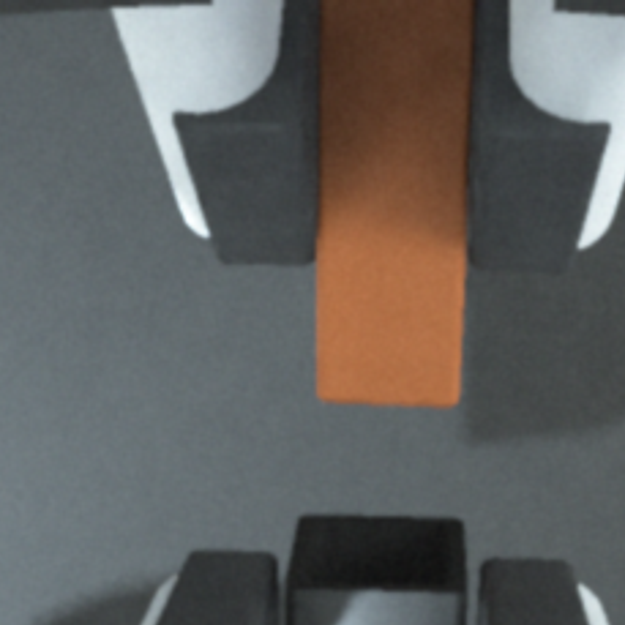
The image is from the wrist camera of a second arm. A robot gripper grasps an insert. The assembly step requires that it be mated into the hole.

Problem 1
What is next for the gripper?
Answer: Tilt the insert's rear end 3° farther from the camera, pivoting on its tip. Turn it 2° counterclockwise, as seen from its rear end. Shift the insert 0.9 mm left and 4.4 mm closer to the camera. Then push it straight in.
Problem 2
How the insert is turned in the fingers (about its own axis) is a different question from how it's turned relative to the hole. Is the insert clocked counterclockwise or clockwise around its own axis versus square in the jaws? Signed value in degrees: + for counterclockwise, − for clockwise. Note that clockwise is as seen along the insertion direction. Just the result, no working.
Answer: -2
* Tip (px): (391, 382)
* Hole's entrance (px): (378, 551)
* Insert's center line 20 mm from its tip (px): (396, 186)
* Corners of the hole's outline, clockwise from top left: (311, 519), (450, 523), (452, 586), (300, 582)
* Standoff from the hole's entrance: 16.5 mm
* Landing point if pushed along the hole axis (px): (388, 533)
